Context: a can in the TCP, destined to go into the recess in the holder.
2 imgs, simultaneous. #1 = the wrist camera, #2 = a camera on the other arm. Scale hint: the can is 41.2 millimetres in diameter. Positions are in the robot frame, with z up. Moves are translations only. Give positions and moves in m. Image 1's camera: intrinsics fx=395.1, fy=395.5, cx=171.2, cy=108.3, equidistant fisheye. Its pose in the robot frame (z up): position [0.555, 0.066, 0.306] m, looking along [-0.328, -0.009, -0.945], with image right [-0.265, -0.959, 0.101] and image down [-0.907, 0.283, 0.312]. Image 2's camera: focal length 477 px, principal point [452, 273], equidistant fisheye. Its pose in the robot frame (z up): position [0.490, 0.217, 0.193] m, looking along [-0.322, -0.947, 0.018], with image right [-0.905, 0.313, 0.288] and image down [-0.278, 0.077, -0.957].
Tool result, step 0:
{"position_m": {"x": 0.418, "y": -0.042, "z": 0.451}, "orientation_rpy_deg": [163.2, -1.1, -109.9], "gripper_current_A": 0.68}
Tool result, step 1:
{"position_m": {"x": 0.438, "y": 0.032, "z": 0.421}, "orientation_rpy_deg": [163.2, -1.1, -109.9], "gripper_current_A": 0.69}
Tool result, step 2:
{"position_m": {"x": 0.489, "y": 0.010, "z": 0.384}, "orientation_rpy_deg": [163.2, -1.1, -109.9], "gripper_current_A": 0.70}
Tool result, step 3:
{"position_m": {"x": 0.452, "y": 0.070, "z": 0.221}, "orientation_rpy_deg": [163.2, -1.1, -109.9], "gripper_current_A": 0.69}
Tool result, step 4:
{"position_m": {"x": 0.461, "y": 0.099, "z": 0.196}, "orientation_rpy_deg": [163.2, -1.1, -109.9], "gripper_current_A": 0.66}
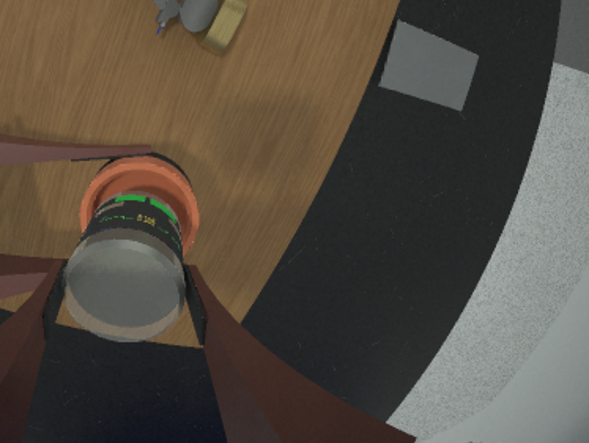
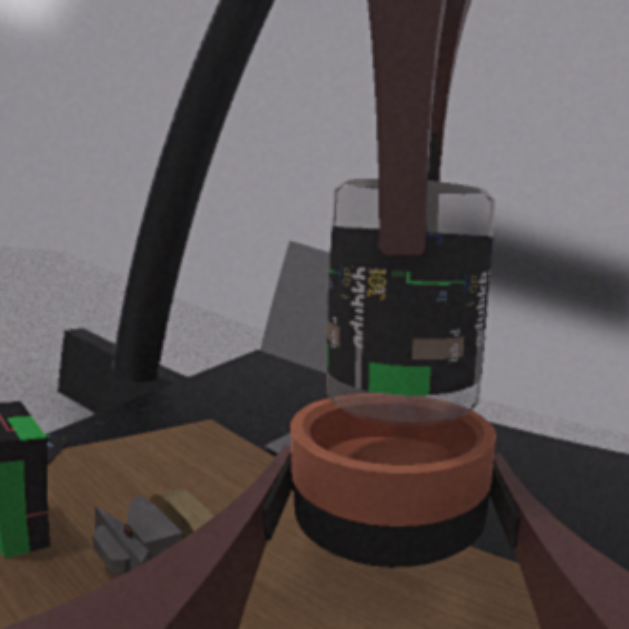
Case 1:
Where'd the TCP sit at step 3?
{"x": 0.452, "y": 0.070, "z": 0.221}
